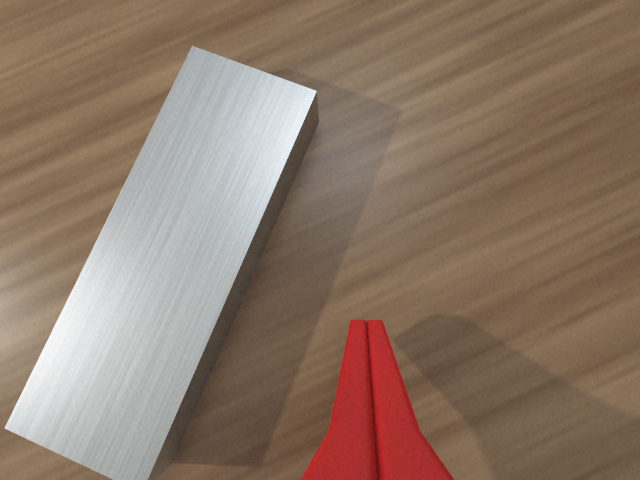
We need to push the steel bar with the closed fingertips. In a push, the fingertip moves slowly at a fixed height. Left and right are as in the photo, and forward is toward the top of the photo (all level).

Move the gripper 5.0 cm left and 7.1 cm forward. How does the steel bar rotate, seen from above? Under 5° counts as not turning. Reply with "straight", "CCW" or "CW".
CCW
